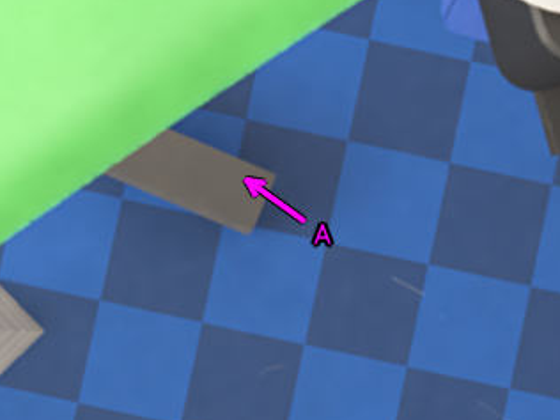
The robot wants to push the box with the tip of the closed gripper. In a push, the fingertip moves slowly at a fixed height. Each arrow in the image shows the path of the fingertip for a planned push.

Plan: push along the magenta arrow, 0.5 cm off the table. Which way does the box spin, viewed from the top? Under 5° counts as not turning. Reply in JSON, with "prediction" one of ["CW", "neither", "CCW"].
{"prediction": "CCW"}
